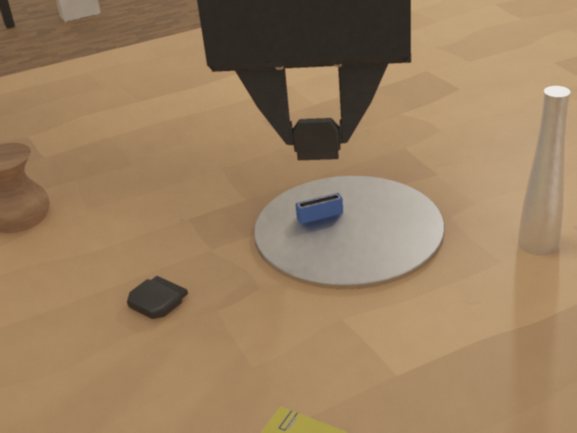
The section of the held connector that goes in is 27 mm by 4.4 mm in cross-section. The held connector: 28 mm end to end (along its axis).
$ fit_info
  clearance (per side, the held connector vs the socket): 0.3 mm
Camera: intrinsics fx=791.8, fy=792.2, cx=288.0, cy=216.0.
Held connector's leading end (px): (318, 158)
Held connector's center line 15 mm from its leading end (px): (316, 138)
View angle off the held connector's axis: 60.2°
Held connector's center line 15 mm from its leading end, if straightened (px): (316, 138)
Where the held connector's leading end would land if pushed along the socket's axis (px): (320, 199)
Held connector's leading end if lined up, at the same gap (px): (316, 159)
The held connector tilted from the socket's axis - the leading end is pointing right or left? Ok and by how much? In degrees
Right, 0.7°
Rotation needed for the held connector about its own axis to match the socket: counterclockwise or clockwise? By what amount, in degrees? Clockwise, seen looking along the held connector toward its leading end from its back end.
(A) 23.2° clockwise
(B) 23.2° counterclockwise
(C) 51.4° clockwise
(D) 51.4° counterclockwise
B
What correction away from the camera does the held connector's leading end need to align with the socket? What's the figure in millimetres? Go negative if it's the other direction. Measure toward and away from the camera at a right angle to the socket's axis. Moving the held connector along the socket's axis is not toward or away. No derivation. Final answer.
-1
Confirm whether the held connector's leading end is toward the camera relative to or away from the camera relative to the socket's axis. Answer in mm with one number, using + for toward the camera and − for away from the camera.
-1
